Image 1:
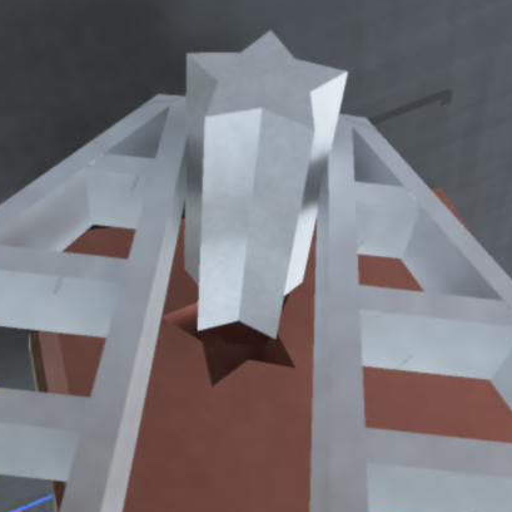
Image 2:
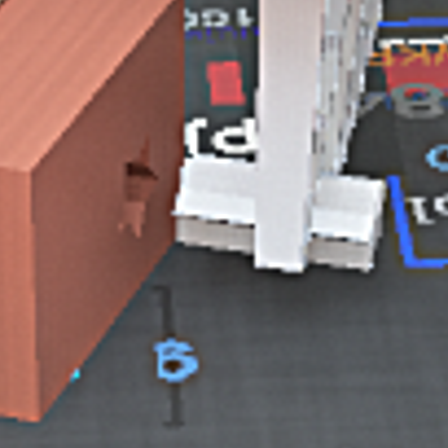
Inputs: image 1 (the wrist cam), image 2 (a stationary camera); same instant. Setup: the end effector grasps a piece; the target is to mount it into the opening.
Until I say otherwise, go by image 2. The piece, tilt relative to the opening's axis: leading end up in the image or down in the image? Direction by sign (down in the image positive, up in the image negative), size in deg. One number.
1

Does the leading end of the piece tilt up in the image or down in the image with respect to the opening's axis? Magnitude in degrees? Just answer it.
Down, 1 degree

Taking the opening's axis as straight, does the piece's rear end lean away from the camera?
Yes

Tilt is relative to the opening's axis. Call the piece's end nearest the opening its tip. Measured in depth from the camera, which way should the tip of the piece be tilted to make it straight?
Away from the camera

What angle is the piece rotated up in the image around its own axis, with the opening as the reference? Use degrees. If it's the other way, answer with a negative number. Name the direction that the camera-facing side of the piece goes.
24

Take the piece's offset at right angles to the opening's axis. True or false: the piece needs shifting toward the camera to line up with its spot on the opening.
True

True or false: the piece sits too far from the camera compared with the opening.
True
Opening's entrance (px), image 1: (235, 323)
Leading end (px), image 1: (241, 290)
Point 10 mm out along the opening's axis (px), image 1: (253, 276)
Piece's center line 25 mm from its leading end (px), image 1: (260, 122)
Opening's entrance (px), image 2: (137, 189)
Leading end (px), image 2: (184, 194)
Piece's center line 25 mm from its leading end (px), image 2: (345, 217)
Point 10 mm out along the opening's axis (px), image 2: (199, 199)
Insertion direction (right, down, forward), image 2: [-0.92, -0.21, 0.34]
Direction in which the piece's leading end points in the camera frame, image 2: [-0.96, -0.17, 0.20]
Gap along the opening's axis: 0.73 cm
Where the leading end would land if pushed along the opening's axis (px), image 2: (139, 187)
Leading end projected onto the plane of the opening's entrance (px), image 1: (228, 324)

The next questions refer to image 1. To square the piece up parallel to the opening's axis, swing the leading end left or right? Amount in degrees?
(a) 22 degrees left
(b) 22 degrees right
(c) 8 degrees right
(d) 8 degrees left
d

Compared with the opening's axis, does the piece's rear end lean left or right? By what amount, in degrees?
Left, 8 degrees
